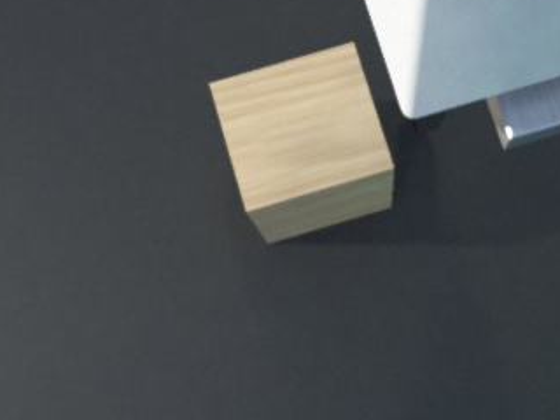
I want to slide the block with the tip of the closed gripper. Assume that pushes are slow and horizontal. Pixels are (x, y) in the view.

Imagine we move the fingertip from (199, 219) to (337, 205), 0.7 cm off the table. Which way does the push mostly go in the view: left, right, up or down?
right

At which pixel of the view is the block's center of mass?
(307, 150)

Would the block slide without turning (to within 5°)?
No
